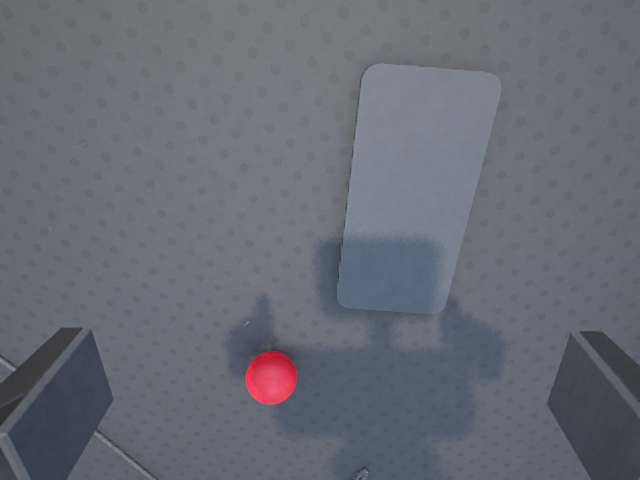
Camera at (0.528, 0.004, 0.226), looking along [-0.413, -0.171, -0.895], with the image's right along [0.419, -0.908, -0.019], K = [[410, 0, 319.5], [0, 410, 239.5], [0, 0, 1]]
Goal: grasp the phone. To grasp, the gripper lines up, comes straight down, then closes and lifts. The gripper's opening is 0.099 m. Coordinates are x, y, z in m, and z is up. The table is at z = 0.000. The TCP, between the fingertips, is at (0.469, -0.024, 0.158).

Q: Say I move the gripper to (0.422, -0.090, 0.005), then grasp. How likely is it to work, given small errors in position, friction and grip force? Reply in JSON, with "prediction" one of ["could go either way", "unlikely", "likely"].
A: {"prediction": "likely"}
